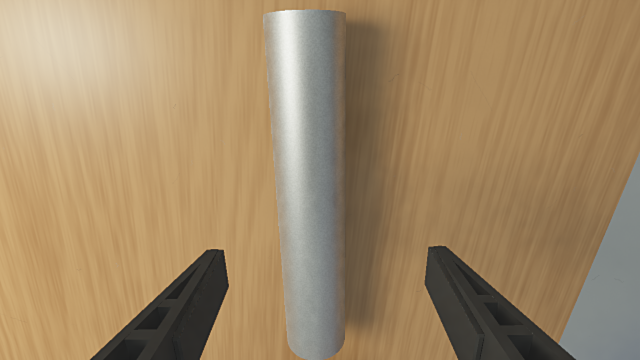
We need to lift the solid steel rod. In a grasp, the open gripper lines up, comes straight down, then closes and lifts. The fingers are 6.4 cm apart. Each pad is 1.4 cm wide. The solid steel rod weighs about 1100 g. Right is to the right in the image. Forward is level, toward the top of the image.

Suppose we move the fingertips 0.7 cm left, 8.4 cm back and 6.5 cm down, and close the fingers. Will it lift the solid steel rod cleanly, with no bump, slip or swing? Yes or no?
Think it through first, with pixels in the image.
Open fingertips: [258, 322] and [365, 320]
Their height above the table: 0.9 cm
Way in: clear.
The fingers overlap it by 2.4 cm from their tips.
Width at the pads: 3.2 cm
Once gripped, the pads press on it head-on.
Weight: about 1100 g
Center of mass: [311, 204], 8.1 cm horizontally from the middle of where it's gripped
That's more twist than the pads can resist.
Answer: No
